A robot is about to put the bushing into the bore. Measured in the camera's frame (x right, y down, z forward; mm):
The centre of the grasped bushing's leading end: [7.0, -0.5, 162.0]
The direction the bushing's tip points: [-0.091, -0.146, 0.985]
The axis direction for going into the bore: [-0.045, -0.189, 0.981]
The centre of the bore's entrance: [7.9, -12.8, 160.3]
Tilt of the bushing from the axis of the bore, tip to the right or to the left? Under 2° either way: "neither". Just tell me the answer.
Left

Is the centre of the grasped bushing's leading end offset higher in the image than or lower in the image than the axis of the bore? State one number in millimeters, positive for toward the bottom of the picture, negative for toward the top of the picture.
12.4

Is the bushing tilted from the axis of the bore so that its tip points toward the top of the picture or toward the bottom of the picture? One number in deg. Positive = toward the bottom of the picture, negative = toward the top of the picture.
2

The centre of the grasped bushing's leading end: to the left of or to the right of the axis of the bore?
Left
